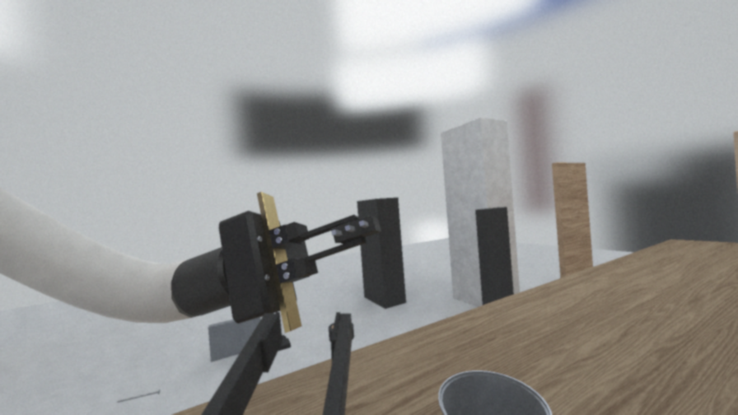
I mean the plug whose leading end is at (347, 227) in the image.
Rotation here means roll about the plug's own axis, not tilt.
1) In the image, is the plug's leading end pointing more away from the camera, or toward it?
Toward
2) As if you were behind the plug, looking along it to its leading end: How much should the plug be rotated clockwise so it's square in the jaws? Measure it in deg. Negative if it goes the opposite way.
+1.8
